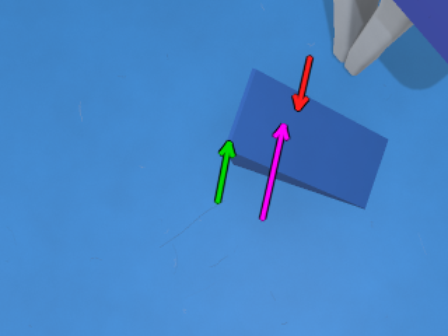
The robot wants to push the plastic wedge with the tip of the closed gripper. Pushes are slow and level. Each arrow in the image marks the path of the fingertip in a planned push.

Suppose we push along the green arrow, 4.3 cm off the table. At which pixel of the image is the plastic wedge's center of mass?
(291, 140)

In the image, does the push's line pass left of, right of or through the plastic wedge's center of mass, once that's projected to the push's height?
Left of it

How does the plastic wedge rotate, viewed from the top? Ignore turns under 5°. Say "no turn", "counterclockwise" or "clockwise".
clockwise
